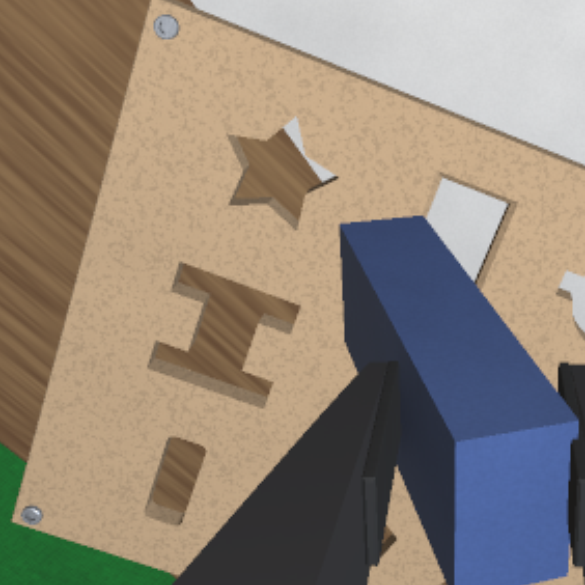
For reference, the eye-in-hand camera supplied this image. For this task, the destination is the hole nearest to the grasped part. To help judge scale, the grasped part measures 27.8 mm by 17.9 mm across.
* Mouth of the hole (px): [455, 242]
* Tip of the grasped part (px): [383, 279]
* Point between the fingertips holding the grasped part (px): [478, 397]
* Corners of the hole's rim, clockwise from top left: [442, 179], [510, 205], [469, 302], [403, 277]
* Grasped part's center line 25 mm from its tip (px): [412, 332]
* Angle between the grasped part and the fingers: 19°
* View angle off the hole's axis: 18°
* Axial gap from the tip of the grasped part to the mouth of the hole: 44.4 mm
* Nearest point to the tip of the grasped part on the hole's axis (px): [449, 305]
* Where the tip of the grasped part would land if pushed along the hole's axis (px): [400, 220]

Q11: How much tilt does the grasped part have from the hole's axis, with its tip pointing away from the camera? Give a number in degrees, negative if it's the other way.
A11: -1

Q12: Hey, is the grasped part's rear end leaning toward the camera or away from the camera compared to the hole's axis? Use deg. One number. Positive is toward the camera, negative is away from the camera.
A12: -1

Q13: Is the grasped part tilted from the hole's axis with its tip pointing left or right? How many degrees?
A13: Left, 19°

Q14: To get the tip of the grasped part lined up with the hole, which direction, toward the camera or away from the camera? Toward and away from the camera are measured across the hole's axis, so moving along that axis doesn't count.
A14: Away

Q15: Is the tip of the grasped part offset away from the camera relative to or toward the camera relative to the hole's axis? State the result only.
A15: Toward

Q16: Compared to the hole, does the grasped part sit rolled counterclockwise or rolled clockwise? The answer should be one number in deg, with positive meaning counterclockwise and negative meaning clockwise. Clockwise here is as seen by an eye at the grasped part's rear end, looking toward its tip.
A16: 22

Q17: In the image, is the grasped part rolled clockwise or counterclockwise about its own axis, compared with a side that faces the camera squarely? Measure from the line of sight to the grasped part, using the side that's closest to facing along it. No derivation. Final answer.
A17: Clockwise
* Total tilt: 19°
